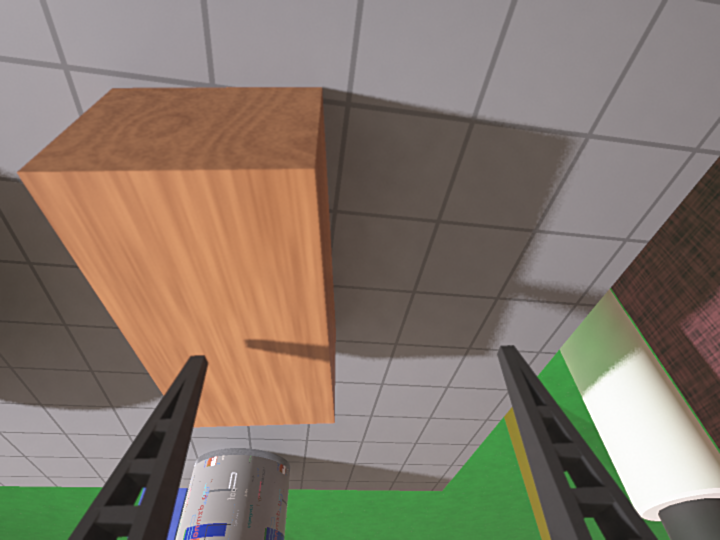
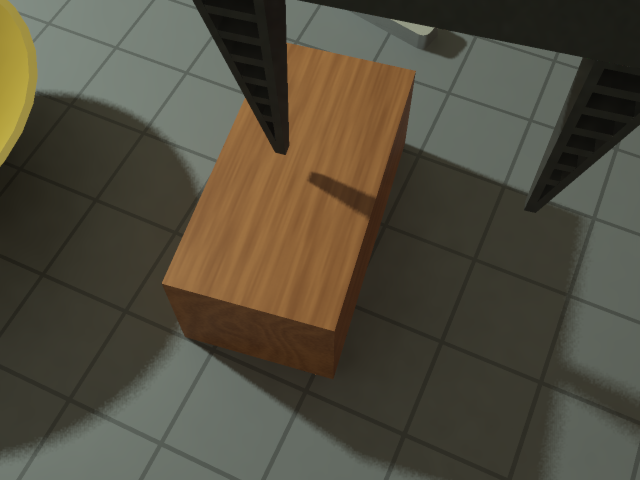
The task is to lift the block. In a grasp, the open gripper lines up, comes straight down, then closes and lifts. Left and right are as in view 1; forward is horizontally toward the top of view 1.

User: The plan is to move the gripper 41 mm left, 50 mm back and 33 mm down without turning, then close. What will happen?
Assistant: It's held firmly, and lifts cleanly.

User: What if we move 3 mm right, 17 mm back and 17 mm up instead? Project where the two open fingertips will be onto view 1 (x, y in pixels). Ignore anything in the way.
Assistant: (217, 440) and (511, 429)

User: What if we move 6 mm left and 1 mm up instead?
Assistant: (184, 362) and (478, 352)

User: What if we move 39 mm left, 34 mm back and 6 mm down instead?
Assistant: (128, 401) and (367, 393)

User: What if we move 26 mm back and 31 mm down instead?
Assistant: (243, 330) and (461, 323)
